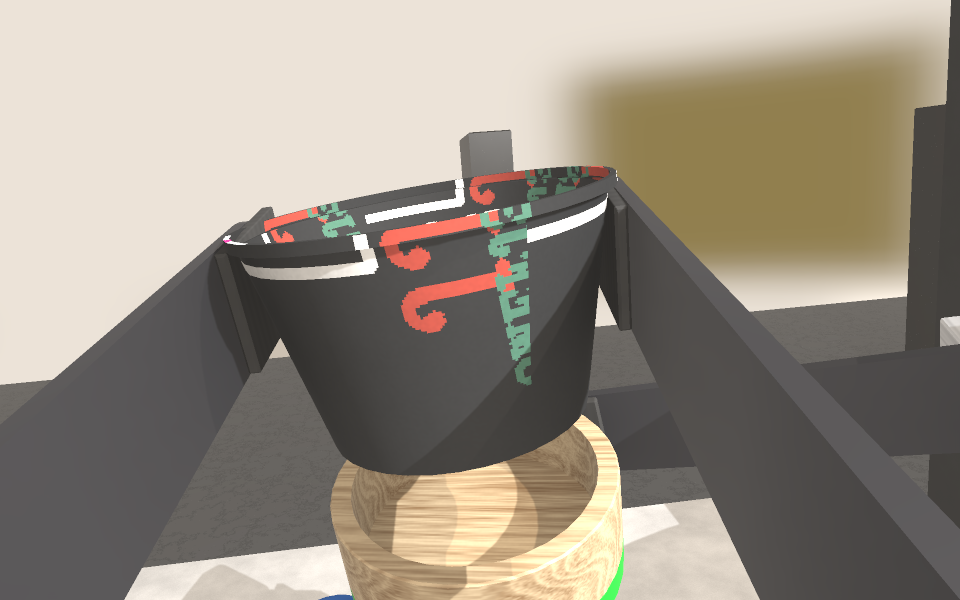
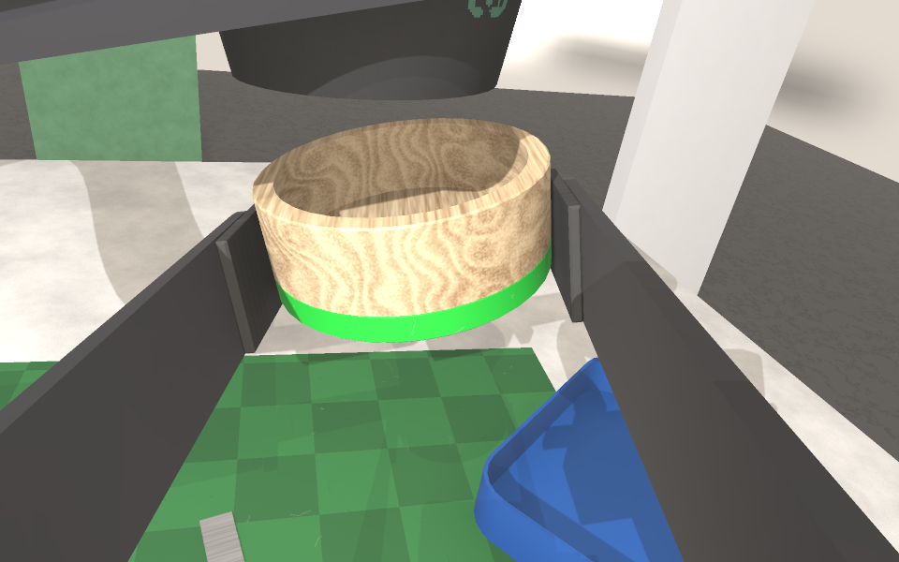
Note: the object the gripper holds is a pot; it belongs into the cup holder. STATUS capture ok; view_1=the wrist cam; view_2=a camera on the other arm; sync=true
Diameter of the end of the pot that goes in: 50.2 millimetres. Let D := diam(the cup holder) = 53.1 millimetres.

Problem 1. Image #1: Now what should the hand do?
Swing the pot's tail end 10 degrees closer to the camera, pivoting on its leading end. Move the pot 4.1 mm farther from the camera. Then push it straight in.
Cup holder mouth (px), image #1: [473, 470]
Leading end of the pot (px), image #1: [461, 408]
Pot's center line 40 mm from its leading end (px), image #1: [424, 210]
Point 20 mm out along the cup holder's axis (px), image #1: [461, 391]
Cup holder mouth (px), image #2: [401, 162]
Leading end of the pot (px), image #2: [367, 75]
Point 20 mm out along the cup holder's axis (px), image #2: [387, 64]
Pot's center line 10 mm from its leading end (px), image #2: [367, 19]
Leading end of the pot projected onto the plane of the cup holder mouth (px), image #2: [382, 165]
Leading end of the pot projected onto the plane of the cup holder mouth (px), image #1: [473, 483]
